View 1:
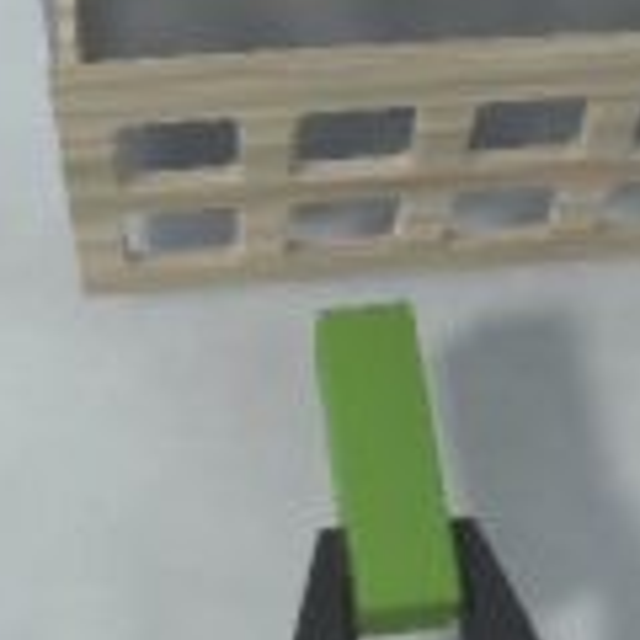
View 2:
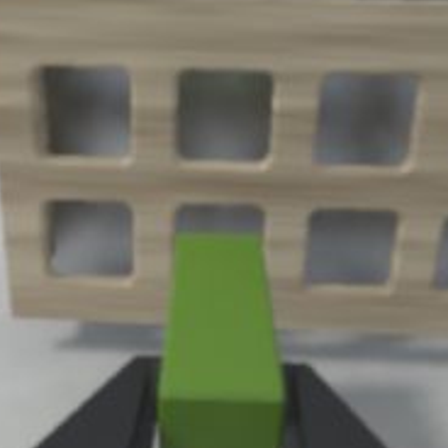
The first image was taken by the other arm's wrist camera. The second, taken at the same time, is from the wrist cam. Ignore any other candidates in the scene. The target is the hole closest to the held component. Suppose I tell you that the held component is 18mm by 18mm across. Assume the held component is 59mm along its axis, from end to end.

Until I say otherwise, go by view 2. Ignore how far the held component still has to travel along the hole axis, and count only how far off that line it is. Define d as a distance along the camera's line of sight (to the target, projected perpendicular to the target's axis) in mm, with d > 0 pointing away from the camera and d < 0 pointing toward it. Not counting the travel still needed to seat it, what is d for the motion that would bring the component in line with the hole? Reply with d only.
6.2
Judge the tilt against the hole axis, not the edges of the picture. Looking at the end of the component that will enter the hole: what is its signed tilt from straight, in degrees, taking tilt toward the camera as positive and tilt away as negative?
-2°
